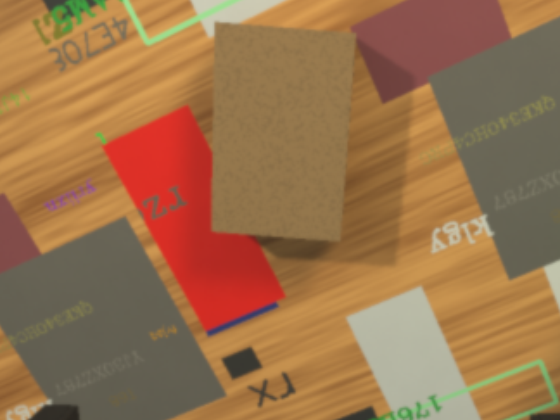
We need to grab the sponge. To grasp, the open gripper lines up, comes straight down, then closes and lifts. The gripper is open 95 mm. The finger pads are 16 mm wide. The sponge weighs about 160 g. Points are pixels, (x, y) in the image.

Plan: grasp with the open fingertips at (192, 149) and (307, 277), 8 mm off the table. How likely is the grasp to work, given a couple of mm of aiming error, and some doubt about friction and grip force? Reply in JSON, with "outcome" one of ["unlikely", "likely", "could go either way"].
{"outcome": "unlikely"}
